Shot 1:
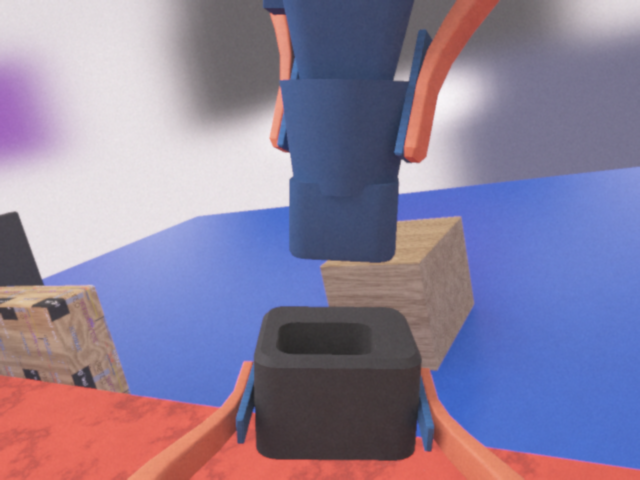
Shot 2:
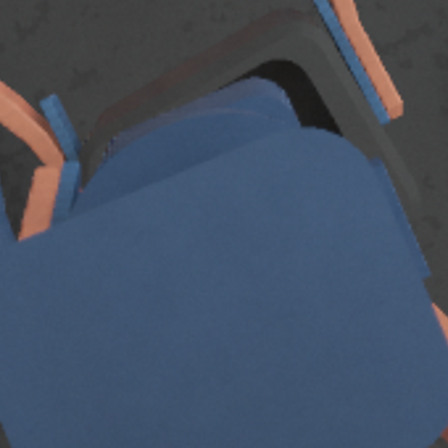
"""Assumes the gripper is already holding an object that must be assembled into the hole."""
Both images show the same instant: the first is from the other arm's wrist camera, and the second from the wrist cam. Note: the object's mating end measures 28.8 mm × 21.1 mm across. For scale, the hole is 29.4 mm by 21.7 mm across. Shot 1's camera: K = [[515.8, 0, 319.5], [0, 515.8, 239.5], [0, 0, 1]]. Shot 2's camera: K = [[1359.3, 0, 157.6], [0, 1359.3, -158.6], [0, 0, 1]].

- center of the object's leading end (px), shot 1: [343, 250]
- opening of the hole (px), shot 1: [325, 337]
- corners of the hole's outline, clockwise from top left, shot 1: [279, 322], [370, 323], [378, 355], [274, 354]
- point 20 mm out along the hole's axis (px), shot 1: [326, 275]
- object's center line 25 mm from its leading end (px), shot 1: [345, 160]
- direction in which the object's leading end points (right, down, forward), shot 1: [-0.01, 0.96, 0.27]
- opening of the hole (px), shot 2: [248, 147]
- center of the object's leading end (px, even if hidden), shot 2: [211, 171]
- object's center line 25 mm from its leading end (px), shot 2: [211, 209]
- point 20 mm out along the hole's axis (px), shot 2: [251, 170]
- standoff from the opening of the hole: 28.9 mm
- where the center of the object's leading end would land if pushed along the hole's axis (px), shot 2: [212, 137]
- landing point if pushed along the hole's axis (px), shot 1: [340, 344]
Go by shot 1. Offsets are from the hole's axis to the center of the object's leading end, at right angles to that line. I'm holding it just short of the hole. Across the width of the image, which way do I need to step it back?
To the left.
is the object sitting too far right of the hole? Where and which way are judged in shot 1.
yes
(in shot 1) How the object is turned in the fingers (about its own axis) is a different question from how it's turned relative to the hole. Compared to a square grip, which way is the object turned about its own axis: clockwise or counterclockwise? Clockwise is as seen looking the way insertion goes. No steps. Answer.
counterclockwise
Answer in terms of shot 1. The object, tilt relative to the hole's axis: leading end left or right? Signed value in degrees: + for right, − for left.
0
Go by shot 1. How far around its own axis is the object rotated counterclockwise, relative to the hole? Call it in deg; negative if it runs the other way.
-7
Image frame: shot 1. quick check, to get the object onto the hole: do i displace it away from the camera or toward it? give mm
away from the camera, 4.2 mm
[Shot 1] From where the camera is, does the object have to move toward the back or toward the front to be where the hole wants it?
back
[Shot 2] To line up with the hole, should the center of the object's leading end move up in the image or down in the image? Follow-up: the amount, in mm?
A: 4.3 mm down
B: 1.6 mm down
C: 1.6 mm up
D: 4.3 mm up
B
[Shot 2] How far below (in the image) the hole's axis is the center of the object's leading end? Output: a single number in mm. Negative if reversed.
-1.6
